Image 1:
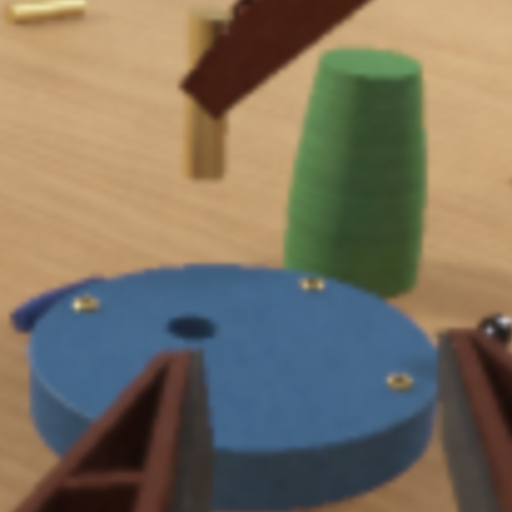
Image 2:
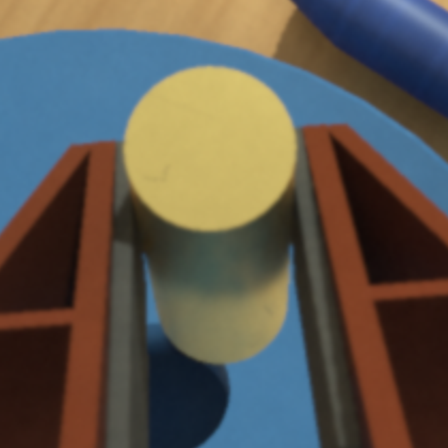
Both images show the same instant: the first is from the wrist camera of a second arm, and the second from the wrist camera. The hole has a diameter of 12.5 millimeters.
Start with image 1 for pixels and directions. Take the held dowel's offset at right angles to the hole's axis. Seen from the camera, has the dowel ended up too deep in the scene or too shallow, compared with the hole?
Too deep

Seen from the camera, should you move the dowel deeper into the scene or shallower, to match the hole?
Shallower

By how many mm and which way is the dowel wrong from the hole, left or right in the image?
1.2 mm right

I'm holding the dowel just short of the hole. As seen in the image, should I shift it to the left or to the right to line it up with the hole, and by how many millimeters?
To the left, 1.2 mm
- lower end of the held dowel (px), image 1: (203, 174)
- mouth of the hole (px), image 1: (192, 327)
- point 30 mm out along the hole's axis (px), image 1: (197, 204)
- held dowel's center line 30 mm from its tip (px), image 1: (209, 38)
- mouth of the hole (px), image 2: (160, 390)
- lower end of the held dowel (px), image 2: (221, 299)
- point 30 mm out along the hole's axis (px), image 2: (141, 312)
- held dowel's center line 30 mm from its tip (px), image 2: (212, 175)
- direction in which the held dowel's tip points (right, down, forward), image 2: [0.01, 0.24, 0.97]
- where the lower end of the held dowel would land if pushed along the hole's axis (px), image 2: (228, 392)
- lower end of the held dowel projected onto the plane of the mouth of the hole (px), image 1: (198, 316)
